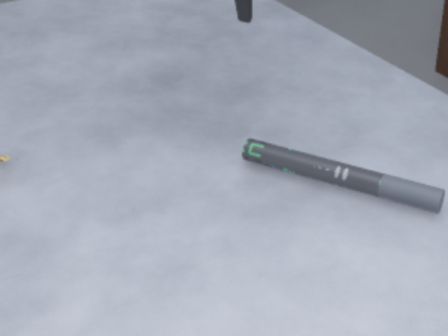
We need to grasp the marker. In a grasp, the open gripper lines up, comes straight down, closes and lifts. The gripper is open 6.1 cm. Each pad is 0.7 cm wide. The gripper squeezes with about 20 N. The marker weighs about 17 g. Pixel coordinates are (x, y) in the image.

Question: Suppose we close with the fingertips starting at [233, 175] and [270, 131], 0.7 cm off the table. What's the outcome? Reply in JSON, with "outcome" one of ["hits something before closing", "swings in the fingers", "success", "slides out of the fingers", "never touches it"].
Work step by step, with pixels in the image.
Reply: Way in: clear.
The fingers overlap it by 0.9 cm from their tips.
Width at the pads: 1.5 cm
Once gripped, the pads press on it head-on.
Weight: about 17 g
Center of mass: [340, 174], 6.6 cm horizontally from the middle of where it's gripped
The pads can hold that.
Answer: {"outcome": "success"}
